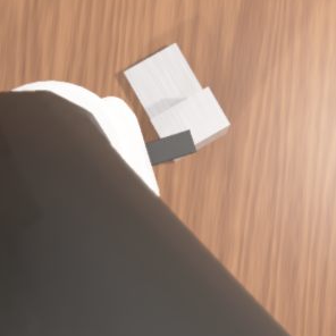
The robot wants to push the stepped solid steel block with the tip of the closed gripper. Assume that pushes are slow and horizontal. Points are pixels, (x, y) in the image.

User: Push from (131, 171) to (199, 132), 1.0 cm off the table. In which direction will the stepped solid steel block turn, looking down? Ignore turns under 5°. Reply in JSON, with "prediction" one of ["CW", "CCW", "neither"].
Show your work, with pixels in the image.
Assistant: In the image, it goes mostly right.
The center of mass is at (184, 116).
The push's line passes below the center of mass.
Pushing right, below the center of mass, turns it counterclockwise.
Answer: {"prediction": "CCW"}
